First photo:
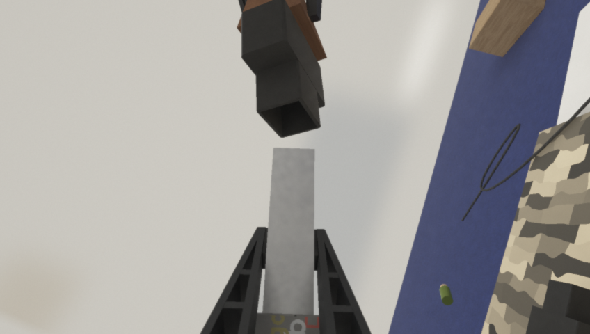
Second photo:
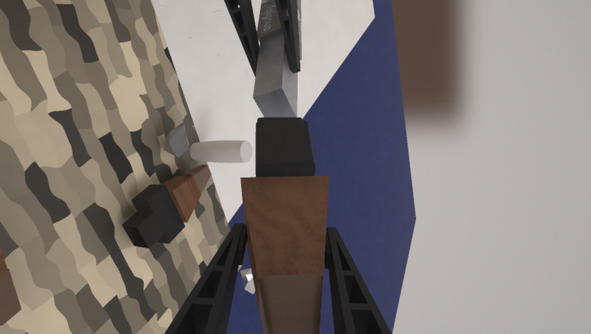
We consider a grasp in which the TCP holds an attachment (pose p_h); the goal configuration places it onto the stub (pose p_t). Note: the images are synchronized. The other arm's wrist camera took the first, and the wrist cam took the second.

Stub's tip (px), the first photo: [293, 161]
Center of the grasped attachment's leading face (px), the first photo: [290, 119]
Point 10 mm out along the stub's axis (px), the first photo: [294, 139]
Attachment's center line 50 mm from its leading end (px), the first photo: [283, 29]
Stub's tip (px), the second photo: [275, 108]
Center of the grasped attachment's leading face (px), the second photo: [279, 139]
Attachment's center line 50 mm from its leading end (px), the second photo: [285, 231]
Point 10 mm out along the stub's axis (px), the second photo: [274, 122]
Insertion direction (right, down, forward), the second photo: [0.01, -0.74, 0.67]
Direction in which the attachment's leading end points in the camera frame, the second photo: [-0.07, -0.69, 0.72]
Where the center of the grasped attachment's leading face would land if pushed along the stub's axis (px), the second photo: [281, 110]
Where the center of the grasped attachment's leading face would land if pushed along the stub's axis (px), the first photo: [288, 163]
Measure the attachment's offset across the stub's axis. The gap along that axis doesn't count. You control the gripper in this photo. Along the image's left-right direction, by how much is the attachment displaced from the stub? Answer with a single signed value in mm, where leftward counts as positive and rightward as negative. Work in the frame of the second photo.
-3 mm
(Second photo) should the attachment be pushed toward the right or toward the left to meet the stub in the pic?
toward the left
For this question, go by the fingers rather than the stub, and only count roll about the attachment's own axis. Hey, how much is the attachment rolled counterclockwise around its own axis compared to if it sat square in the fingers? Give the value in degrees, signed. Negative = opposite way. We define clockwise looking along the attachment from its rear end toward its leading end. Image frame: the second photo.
0
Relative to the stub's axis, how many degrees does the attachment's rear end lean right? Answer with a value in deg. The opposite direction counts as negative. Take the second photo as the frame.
4
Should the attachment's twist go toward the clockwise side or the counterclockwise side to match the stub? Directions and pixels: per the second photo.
counterclockwise
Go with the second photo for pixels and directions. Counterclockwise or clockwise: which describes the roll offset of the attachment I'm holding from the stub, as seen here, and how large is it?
Clockwise, 23°.
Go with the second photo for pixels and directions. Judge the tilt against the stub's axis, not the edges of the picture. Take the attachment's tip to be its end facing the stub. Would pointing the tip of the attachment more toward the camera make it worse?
No
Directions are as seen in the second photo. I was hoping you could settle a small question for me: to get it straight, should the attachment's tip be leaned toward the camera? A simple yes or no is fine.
Yes
